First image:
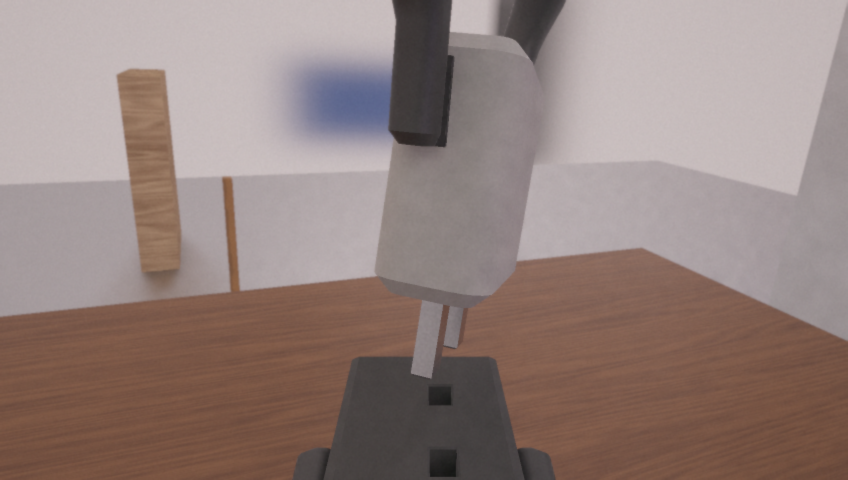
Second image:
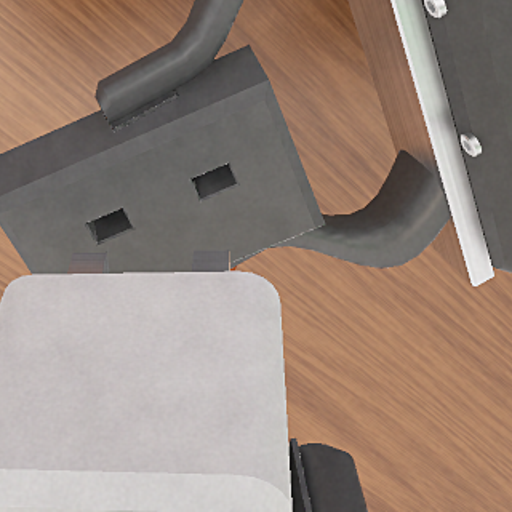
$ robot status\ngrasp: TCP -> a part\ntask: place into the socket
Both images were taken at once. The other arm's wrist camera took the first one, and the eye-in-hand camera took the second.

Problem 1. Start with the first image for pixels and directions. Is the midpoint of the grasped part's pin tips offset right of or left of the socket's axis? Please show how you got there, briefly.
Tip at [439, 357], socket at [441, 424]
Gap along the axis ≈ 13.0 mm
Pushed straight in, it lands at [438, 411]
Its miss has a component of 3.1 px left
Scale that way ≈ 4.71 px/mm
Offset = 3.1 / 4.71 = 0.7 mm
So: left

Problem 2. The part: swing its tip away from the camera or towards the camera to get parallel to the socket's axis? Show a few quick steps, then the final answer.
If it were straight, the part would be seen about 60° from end-on
It's seen about 72° from end-on
Its tail end leans 72 - 60 = 12° away from the camera, so its tip points towards the camera
So: away

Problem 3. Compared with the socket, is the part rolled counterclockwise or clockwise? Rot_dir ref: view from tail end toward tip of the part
clockwise

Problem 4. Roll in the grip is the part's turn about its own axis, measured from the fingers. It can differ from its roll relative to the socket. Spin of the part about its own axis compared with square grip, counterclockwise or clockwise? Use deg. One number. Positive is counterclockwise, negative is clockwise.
7

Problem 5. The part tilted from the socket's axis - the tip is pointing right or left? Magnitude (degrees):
left, 8°

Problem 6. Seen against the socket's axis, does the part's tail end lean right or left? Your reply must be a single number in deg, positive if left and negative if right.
-8

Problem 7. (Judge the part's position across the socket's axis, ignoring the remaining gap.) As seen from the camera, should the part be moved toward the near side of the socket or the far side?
near
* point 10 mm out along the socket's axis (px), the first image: [442, 382]
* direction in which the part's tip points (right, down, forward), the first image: [-0.15, 0.98, 0.11]
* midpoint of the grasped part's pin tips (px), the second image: [151, 258]
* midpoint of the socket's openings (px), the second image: [161, 204]
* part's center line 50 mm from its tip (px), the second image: [117, 482]
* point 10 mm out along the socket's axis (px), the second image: [170, 236]
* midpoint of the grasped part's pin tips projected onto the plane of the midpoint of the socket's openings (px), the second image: [140, 215]

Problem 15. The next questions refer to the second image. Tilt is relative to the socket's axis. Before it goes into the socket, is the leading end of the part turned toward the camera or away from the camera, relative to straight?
away

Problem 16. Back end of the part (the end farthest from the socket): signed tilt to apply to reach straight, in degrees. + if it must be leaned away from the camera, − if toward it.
7°
